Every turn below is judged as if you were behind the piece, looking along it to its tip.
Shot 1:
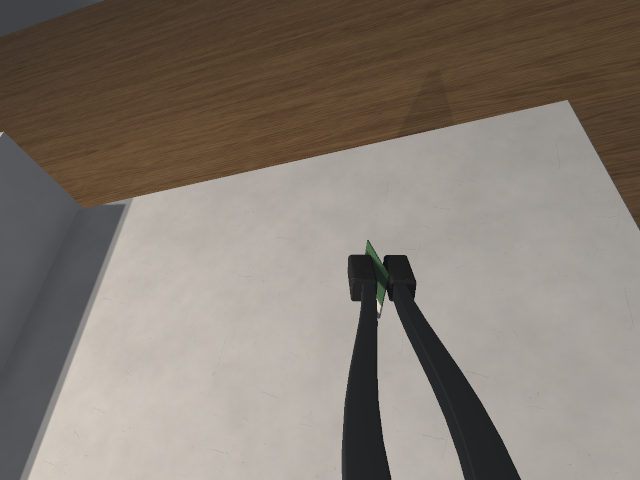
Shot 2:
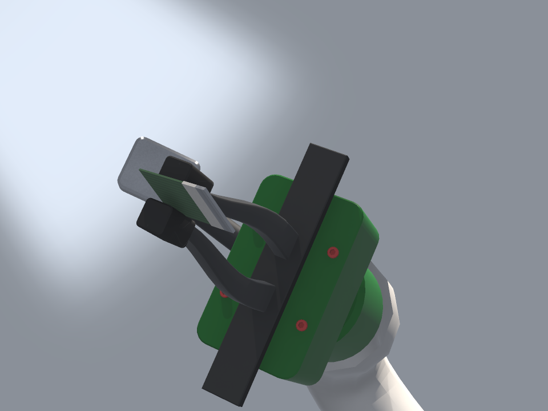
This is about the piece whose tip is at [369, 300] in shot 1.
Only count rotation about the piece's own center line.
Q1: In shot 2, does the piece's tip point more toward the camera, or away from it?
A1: toward
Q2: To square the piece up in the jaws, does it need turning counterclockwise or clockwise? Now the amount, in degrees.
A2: 21° clockwise
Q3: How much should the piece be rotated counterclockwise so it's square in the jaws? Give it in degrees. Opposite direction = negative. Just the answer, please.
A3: -21
